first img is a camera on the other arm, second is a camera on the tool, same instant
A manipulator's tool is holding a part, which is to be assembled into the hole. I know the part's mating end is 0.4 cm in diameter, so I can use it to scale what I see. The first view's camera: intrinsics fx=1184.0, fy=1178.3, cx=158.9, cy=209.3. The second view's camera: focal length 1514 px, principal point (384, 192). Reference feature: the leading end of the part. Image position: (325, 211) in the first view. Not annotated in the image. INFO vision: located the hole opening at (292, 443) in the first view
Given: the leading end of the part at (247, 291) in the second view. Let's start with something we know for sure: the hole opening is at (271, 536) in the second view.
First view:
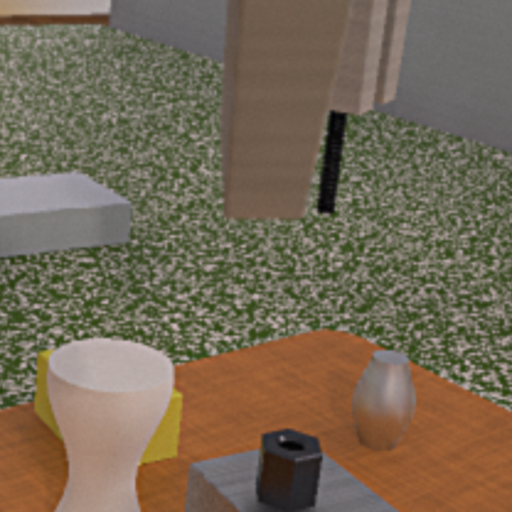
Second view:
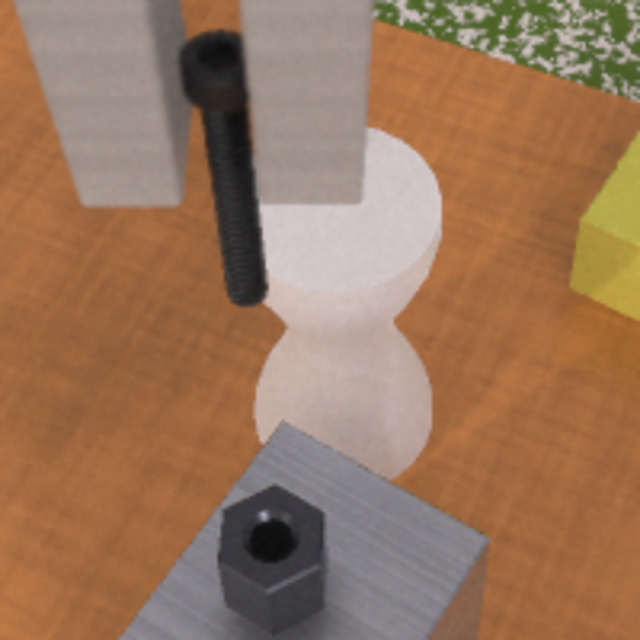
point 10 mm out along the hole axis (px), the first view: (297, 401)
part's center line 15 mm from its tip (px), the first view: (334, 140)
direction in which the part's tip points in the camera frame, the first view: [-0.08, 0.95, 0.30]
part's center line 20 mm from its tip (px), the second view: (230, 155)
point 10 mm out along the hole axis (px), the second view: (266, 498)
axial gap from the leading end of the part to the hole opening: 53 mm
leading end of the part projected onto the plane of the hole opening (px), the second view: (279, 536)
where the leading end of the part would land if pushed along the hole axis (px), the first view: (293, 441)
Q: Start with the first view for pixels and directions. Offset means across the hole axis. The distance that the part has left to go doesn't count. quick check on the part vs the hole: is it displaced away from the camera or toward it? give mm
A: away from the camera, 1 mm
